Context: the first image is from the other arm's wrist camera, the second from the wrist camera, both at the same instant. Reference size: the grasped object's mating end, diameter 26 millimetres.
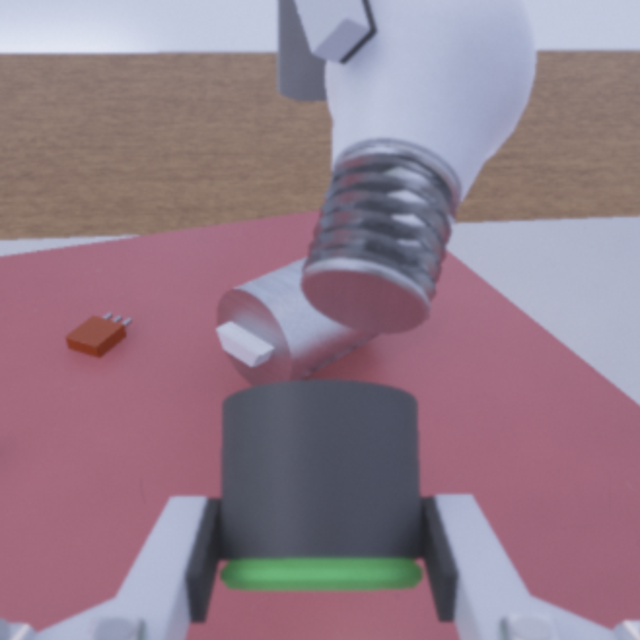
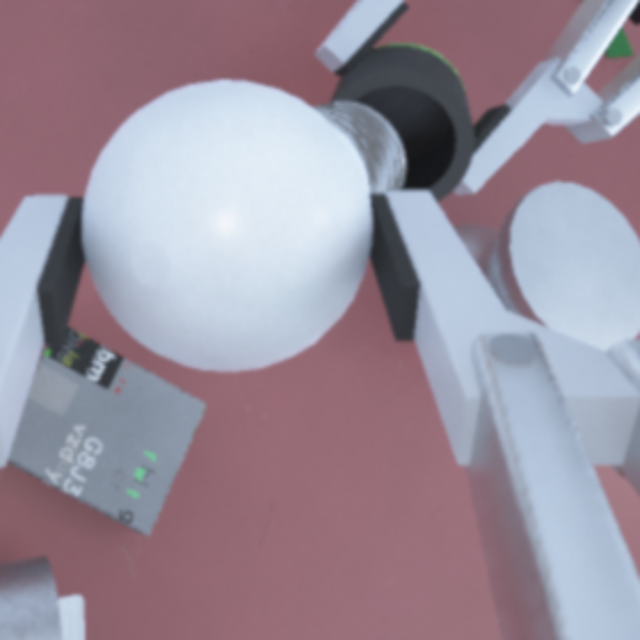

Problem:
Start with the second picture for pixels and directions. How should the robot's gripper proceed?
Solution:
Swing the grasped object's back end 15 deg right and 6 deg away from the camera, pivoting on its leading end. Move the grasped object 9.7 mm right and 1.0 mm away from the camera. Then push it straight in.
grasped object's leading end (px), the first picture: (362, 303)
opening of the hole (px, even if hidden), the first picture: (319, 406)
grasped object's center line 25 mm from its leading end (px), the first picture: (394, 190)
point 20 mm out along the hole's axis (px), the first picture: (318, 299)
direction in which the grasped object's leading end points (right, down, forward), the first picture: [-0.27, 0.94, -0.21]
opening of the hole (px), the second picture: (395, 142)
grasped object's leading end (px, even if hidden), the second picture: (345, 161)
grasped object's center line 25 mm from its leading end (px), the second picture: (299, 186)
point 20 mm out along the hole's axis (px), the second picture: (392, 172)
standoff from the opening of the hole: 21.0 mm
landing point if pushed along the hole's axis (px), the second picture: (353, 132)
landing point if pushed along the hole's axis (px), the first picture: (364, 412)
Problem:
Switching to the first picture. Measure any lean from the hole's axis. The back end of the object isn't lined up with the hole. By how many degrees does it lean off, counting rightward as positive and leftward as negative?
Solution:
+16°
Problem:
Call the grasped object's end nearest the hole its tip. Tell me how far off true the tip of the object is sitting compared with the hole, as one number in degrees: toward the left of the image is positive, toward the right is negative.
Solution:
16°
